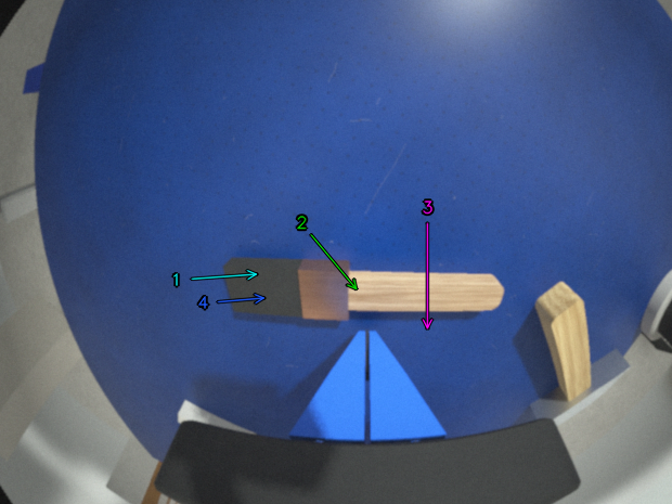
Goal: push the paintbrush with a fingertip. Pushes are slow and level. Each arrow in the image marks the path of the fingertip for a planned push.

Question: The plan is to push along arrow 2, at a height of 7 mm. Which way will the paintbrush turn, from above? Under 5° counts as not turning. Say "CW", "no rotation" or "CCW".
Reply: no rotation
